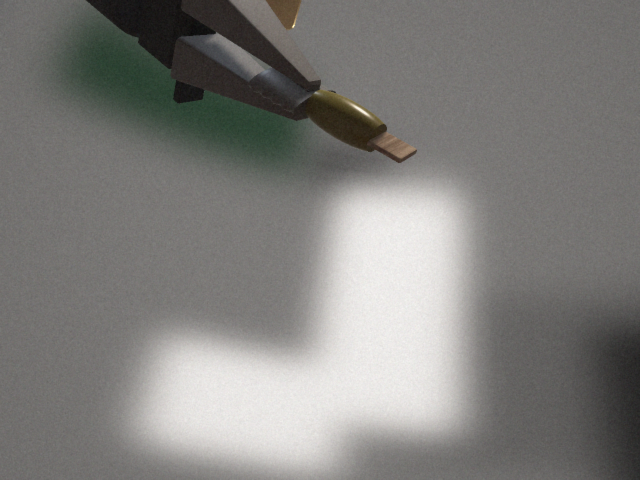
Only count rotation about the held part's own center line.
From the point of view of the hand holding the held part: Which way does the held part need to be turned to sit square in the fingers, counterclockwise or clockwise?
counterclockwise
